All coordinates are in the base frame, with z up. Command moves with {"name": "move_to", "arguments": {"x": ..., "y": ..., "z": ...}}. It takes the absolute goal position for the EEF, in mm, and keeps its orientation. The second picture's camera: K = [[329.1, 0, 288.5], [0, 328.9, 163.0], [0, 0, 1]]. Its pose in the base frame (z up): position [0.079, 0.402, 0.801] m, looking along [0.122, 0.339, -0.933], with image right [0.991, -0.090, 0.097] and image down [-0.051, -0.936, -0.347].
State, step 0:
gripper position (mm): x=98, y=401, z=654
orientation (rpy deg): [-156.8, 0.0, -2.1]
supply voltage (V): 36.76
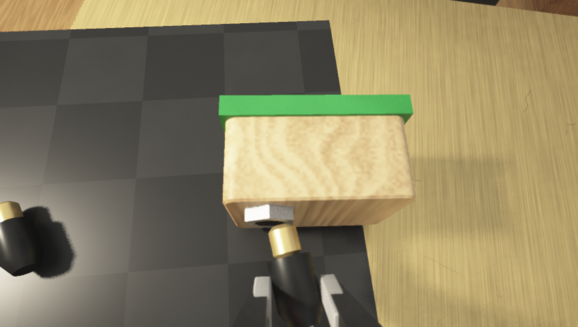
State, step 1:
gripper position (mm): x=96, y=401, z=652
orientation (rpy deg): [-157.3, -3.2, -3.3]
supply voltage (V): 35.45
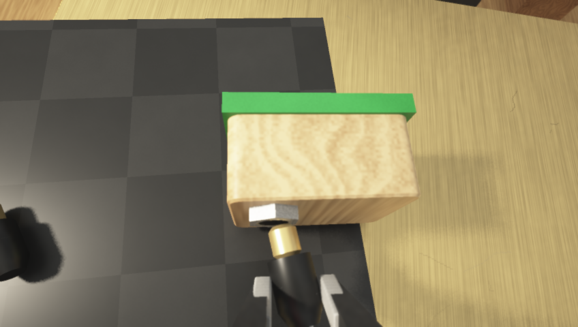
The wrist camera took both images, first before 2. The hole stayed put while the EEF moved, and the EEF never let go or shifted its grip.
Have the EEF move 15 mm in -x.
{"name": "move_to", "arguments": {"x": 81, "y": 401, "z": 652}}
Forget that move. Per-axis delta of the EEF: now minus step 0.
x=-2, y=0, z=-2
